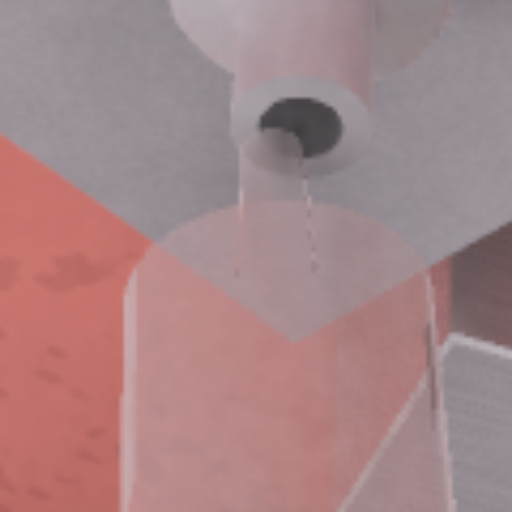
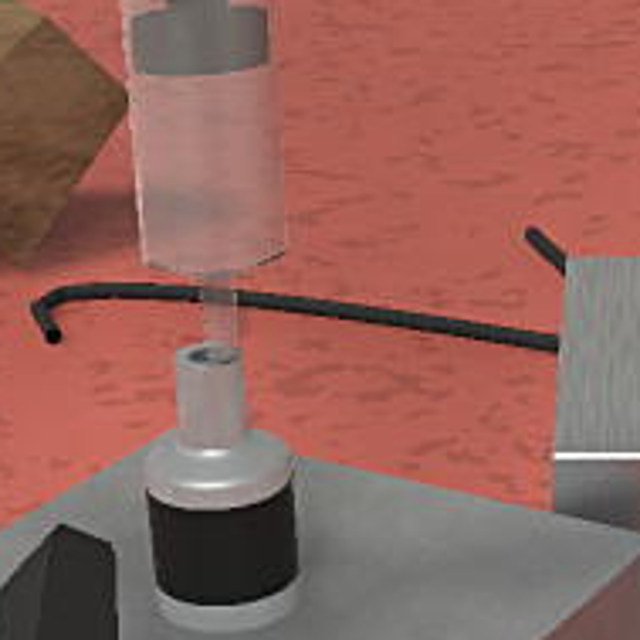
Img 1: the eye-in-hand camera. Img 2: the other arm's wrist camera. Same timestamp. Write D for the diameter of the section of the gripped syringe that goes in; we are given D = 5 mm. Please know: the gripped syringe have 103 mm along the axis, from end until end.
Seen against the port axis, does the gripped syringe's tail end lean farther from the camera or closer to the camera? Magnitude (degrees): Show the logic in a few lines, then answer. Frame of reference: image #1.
Leading end at (271, 149)
20 mm back along its center line: (282, 382)
If it were straight, that would be at (254, 377)
The difference has a component of 5.0 px farther from the camera
At about 10.69 px/mm, that's 5.0 / 10.69 = 0.5 mm
Its tail end leans asin(0.5 / 20) = 1° that way, so its leading end points closer to the camera
=> farther, 1°

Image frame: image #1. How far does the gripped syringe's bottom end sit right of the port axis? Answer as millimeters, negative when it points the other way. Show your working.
Leading end at (271, 149), port at (300, 127)
Gap along the axis ≈ 0.3 mm
Pushed straight in, it lands at (272, 146)
Its miss has a component of 27.5 px left
Scale that way ≈ 15.28 px/mm
Offset = 27.5 / 15.28 = 1.8 mm
=> -1.8

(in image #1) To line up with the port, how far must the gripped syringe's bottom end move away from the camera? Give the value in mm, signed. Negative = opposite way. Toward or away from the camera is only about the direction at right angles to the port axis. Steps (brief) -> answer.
Image #1: leading end at (271, 149), port at (300, 127)
Image #2: leading end at (222, 356), port at (207, 355)
Let g be the gap along the axis, d the offset away from image #1's camera, and s the offset to the right in image #1
s ≈ -1.8 mm
In image #1 it looks 1.5 mm out along the axis: 0.68 g + 0.73 d + 0.01 s = 1.5
In image #2 it looks 2.0 mm across the axis (right is positive): 1.0 d - 0.08 s = 2.0
Solving: g = 0.2 mm, d = 1.9 mm
=> -1.9
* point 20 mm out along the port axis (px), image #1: (286, 355)
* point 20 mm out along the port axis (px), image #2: (194, 209)
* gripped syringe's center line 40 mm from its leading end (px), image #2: (200, 47)
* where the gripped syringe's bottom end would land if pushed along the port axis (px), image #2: (222, 358)
